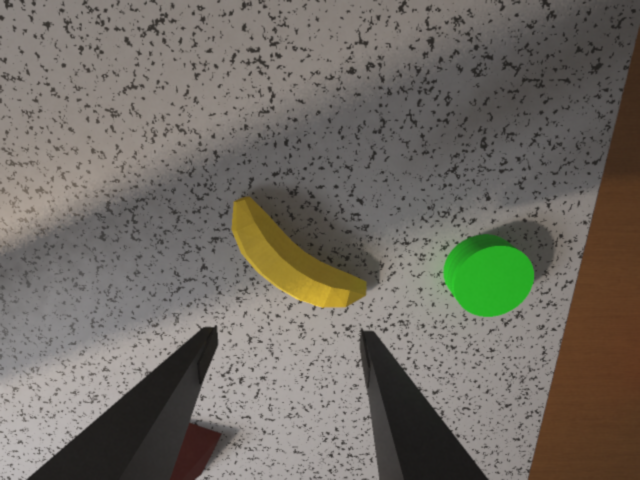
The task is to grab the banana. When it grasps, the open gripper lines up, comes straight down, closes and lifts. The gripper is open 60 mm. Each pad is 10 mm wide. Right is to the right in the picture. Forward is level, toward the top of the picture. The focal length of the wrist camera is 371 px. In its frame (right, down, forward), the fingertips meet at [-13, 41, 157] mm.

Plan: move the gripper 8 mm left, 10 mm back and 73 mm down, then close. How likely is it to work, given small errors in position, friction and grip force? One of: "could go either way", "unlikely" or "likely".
unlikely

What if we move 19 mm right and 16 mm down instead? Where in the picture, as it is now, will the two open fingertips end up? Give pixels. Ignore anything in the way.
[268, 313] and [398, 316]

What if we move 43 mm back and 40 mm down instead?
[243, 359] and [350, 361]
